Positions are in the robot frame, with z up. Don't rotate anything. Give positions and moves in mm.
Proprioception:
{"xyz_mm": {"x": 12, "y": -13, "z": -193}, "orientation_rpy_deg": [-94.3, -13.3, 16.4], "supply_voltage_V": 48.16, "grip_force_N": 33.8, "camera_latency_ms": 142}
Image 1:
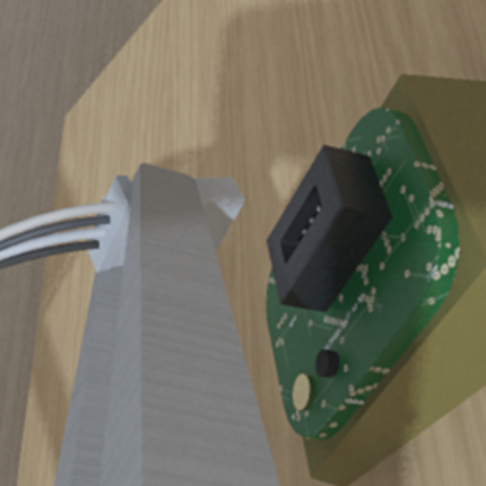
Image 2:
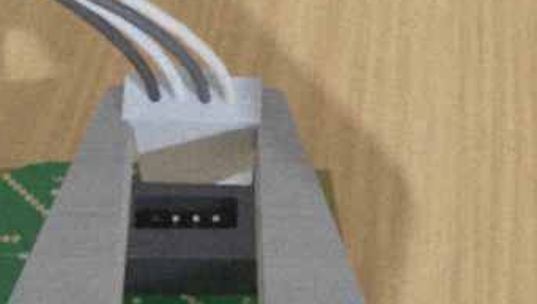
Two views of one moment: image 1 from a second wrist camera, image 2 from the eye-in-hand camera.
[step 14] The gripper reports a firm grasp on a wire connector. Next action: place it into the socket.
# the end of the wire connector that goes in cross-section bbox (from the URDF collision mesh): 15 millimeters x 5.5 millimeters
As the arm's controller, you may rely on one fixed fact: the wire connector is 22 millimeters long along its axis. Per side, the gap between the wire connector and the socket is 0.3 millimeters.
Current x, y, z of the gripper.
{"x": 12, "y": -13, "z": -193}
